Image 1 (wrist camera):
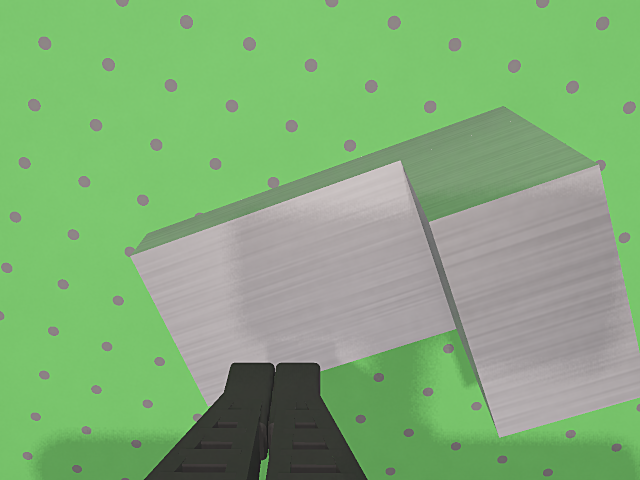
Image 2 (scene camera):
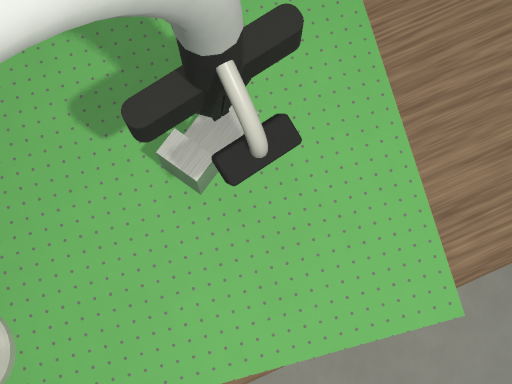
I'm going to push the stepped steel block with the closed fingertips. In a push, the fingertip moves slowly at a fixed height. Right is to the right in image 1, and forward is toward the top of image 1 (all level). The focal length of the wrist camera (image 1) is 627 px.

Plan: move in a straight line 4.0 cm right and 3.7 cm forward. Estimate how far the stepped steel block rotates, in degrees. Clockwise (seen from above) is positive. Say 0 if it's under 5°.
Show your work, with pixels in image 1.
The push goes from (275, 378) to (507, 191).
In image 1, it goes mostly right.
The center of mass is at (412, 263). Projected to the push's height, it's at (434, 333).
The push's line passes above the center of mass.
Pushing right, above the center of mass, turns it clockwise.
Answer: 21

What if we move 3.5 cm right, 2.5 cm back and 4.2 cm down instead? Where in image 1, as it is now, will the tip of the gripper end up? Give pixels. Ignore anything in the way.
(421, 369)

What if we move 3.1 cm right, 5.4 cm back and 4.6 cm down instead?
(399, 447)

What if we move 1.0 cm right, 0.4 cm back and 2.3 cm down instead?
(327, 336)
